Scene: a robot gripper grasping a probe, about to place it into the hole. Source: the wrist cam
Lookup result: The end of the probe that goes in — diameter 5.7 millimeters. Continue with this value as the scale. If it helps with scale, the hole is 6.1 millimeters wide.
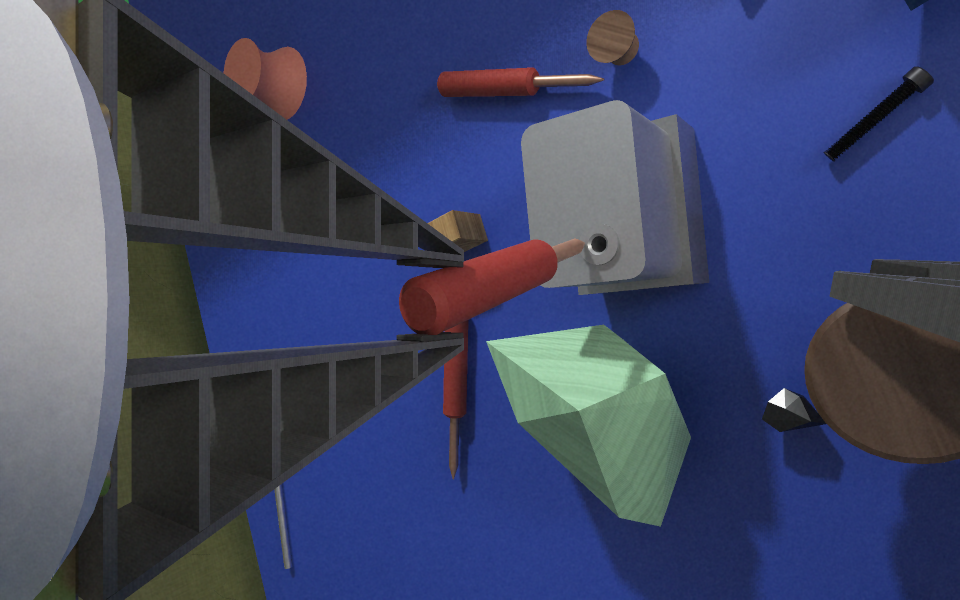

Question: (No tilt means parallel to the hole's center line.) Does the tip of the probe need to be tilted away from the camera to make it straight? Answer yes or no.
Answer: no

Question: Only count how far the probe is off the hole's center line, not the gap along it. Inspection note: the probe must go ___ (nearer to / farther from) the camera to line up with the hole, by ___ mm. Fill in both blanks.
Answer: Nearer to, 5.4 mm

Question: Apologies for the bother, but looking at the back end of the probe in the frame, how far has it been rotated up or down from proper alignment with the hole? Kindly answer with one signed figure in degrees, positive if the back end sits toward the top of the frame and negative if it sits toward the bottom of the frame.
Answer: -10°
